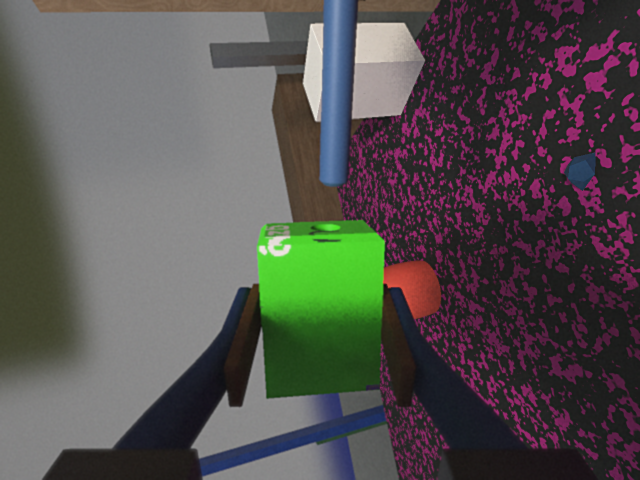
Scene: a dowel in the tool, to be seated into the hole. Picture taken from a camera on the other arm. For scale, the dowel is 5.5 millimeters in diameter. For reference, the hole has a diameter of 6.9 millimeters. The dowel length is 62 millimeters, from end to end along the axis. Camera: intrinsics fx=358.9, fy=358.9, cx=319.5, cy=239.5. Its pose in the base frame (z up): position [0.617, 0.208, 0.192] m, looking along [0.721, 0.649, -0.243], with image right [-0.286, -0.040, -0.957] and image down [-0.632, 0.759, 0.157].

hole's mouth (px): (325, 227)
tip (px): (333, 184)
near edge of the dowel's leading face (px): (333, 186)
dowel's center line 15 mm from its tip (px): (337, 101)
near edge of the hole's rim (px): (325, 231)
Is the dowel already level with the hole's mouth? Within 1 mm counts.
no
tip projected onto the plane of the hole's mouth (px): (334, 238)
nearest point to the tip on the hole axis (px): (324, 179)
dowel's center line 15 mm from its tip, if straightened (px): (333, 101)
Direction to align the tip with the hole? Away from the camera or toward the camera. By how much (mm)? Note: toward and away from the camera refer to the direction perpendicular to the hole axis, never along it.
away, 10 mm
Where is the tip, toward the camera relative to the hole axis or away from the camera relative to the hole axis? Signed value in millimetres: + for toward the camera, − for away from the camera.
+10
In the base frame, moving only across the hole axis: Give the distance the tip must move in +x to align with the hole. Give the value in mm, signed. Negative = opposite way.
+9
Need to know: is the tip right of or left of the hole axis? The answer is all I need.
right
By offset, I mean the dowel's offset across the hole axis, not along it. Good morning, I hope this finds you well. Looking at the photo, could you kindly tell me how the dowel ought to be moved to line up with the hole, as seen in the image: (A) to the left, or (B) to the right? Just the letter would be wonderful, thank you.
A
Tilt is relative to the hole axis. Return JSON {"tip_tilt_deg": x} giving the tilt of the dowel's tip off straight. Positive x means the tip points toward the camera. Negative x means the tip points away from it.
{"tip_tilt_deg": -8}
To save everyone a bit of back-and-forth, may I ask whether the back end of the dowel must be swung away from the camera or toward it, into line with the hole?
Away
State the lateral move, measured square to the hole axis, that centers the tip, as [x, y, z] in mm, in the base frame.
[8.8, 4.2, -1.1]
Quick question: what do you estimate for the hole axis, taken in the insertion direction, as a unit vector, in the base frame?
[-0.43, 0.90, 0.08]
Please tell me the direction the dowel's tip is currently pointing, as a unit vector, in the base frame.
[-0.29, 0.95, 0.07]
